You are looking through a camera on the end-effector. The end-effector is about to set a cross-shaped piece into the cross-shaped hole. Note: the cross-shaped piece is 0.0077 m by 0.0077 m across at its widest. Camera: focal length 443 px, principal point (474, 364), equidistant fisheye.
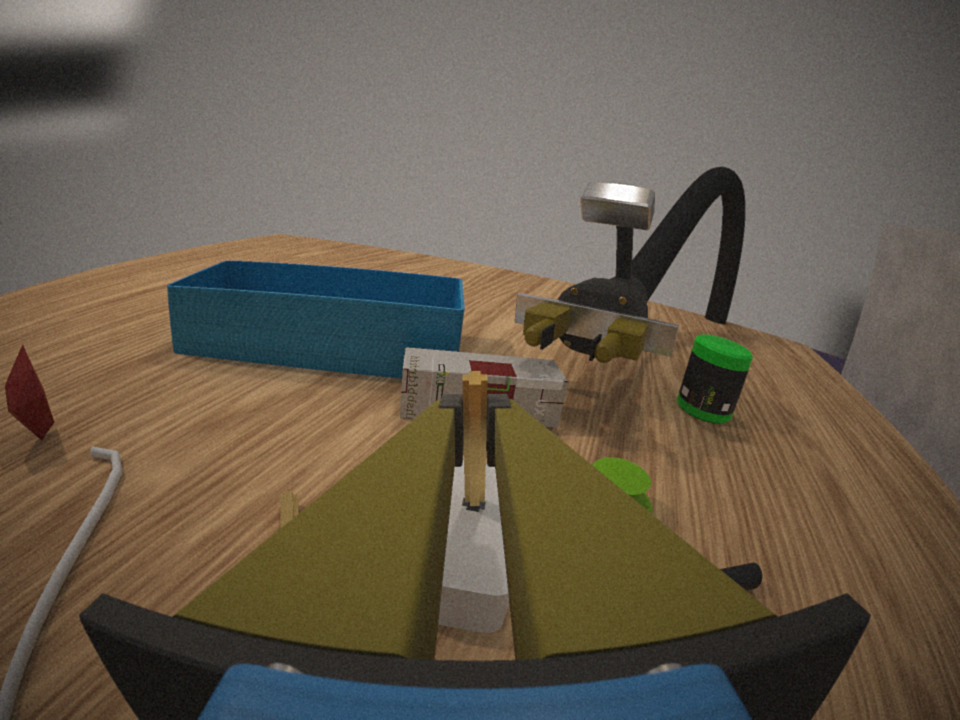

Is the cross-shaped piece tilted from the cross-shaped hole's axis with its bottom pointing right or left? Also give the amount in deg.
6 degrees right

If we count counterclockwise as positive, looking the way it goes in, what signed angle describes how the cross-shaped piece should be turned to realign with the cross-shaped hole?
-8°

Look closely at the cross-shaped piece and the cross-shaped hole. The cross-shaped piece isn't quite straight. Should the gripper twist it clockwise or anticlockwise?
clockwise

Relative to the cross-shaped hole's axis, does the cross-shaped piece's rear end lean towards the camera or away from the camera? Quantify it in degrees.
9 degrees towards

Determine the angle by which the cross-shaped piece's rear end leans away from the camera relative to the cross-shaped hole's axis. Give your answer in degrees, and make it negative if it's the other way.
-9

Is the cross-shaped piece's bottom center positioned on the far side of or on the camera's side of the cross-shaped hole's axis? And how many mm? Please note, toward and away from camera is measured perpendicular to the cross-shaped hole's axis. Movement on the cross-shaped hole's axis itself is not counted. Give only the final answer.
0.1 mm to the camera's side

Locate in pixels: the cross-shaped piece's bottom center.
(474, 498)

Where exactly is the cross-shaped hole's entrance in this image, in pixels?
(473, 503)

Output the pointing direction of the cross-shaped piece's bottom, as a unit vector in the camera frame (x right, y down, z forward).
[0.00, 0.86, 0.51]

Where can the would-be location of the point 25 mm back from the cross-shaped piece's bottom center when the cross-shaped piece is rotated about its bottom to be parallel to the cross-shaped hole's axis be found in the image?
(483, 445)

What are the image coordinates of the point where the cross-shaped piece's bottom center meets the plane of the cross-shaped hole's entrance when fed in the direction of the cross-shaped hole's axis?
(474, 503)

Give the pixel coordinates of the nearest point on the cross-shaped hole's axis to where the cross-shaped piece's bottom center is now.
(474, 498)
